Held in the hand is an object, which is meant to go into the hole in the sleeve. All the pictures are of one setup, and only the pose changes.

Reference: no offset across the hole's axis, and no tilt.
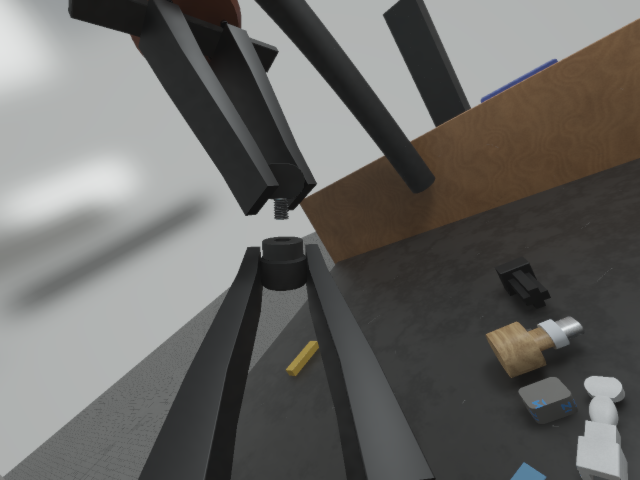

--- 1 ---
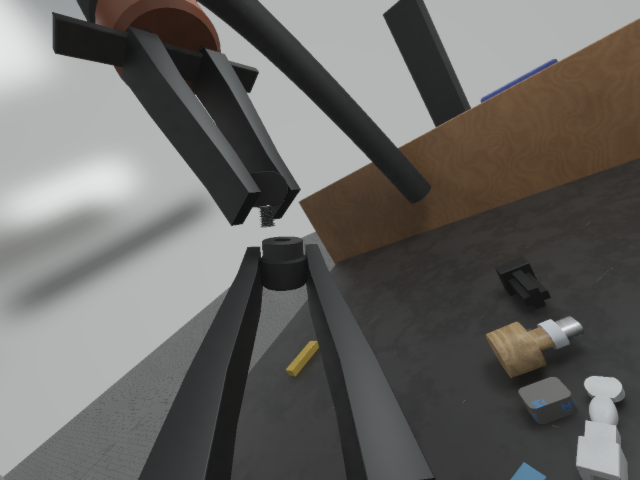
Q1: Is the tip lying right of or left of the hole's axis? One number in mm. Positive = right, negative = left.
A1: -7.1

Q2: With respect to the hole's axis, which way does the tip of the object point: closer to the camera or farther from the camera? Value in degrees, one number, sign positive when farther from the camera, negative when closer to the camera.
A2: -4.7
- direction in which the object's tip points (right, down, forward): [0.11, 0.99, 0.12]
